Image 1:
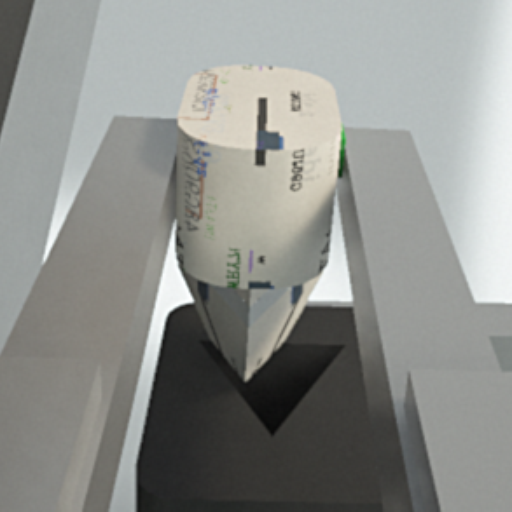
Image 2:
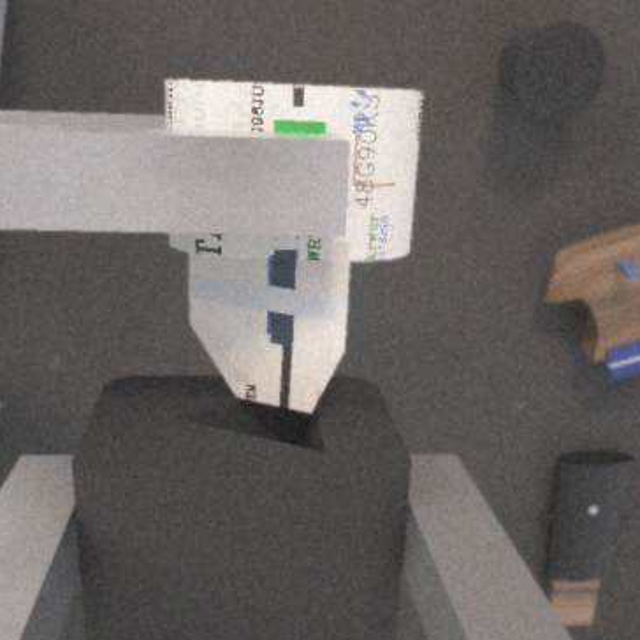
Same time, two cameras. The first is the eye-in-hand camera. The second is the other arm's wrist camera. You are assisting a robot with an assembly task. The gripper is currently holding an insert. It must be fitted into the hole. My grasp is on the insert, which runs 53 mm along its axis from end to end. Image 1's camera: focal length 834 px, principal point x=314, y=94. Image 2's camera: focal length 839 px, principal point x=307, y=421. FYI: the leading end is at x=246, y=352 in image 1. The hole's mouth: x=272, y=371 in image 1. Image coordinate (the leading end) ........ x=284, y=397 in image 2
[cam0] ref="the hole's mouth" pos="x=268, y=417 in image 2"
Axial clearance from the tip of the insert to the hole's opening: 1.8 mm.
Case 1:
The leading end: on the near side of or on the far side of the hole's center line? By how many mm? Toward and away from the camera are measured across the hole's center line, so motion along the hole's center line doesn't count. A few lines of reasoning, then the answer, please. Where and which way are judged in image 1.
Image 1: leading end at x=246, y=352, hole at x=272, y=371
Image 2: leading end at x=284, y=397, hole at x=268, y=417
Let g be the gap along the axis, d the offset away from image 1's camera, and s the offset to the right in image 1
s ≈ -5.2 mm
In image 1 it looks 3.2 mm out along the axis: 0.77 g + 0.63 d + 0.01 s = 3.2
In image 2 it looks 2.7 mm across the axis (right is positive): 1.0 d + 0.02 s = 2.7
Solving: g = 1.9 mm, d = 2.8 mm
Answer: 2.8 mm to the far side
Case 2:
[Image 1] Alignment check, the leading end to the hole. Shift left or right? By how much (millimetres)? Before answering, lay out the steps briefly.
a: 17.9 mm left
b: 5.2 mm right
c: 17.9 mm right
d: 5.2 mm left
Leading end at x=246, y=352, hole at x=272, y=371
Gap along the axis ≈ 1.8 mm
Pushed straight in, it lands at x=246, y=360
Its miss has a component of 27.0 px left
Scale that way ≈ 5.15 px/mm
Offset = 27.0 / 5.15 = 5.2 mm
Answer: b
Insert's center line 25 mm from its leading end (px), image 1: x=253, y=241
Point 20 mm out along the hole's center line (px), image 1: x=278, y=283
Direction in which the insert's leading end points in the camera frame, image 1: [-0.08, 0.94, 0.34]
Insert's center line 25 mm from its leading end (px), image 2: x=288, y=260
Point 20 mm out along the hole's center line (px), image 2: x=270, y=306
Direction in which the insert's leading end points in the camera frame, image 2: [-0.04, 0.92, 0.38]
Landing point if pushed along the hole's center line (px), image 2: x=283, y=406
